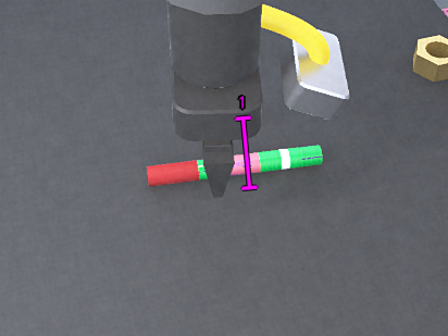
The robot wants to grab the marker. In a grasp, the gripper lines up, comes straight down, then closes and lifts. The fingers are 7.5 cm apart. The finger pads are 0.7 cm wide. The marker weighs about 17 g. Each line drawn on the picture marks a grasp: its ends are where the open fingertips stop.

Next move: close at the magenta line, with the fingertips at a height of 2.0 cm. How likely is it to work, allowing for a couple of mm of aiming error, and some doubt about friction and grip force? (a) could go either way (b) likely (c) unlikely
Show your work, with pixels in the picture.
Open fingertips: (243, 118) and (249, 187)
Way in: clear.
Between the pads: nothing. They close 0.4 cm short of it.
Answer: c
